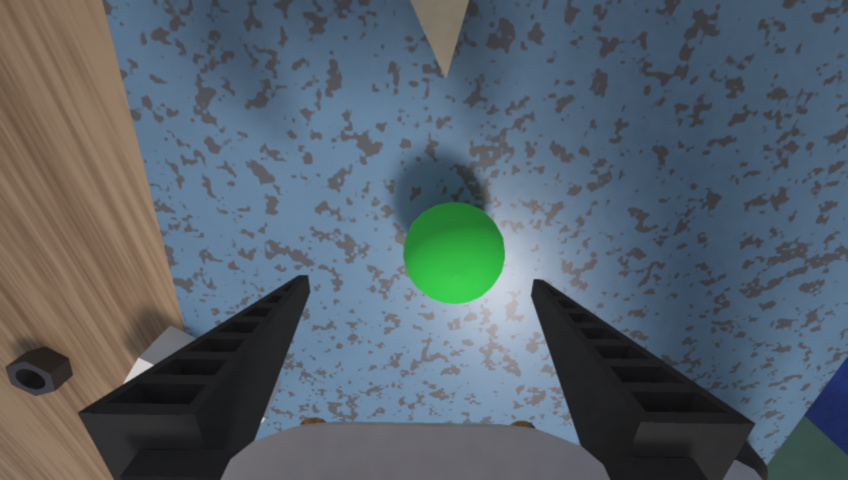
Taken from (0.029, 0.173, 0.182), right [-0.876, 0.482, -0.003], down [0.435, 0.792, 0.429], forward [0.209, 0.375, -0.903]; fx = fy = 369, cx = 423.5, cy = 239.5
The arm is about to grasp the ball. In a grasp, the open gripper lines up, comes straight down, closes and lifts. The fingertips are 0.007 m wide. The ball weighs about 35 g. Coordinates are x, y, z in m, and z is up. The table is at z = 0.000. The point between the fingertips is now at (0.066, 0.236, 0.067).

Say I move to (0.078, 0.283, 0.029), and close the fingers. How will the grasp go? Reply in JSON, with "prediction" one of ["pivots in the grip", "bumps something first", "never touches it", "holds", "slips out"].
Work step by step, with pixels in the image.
Open fingertips: (366, 322) and (524, 325)
Their height above the table: 0.029 m
Way in: clear.
Between the pads: nothing. They close 0.011 m to the side of it.
Answer: {"prediction": "never touches it"}

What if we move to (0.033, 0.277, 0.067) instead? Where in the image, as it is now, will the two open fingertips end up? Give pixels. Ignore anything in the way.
(443, 328) and (651, 332)

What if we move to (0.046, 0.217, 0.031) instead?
(344, 183) and (536, 187)

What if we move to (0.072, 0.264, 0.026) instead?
(356, 285) and (519, 288)

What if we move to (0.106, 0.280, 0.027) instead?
(319, 335) and (472, 338)

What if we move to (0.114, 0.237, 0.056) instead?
(224, 318) and (417, 321)

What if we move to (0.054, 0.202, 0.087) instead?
(247, 213) and (543, 218)
